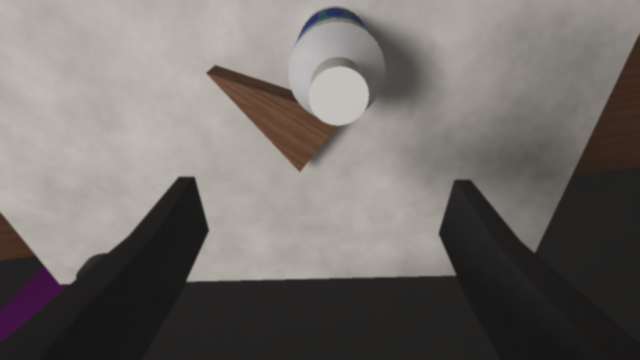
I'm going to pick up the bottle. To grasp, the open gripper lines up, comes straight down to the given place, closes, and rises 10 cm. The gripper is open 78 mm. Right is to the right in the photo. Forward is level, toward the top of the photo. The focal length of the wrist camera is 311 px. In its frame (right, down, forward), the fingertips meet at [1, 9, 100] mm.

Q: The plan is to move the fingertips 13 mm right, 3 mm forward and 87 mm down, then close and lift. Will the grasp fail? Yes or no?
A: No

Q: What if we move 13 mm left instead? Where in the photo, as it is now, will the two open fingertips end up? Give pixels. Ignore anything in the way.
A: [162, 205] and [404, 208]

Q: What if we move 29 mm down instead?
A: [226, 159] and [422, 161]

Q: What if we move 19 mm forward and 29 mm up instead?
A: [137, 220] and [512, 225]

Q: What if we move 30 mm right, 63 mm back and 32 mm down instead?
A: [305, 262] and [456, 264]

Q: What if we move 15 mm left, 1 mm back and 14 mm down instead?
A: [173, 182] and [390, 184]

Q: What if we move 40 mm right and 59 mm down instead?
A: [327, 129] and [492, 130]

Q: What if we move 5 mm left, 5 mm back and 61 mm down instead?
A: [234, 135] and [393, 137]
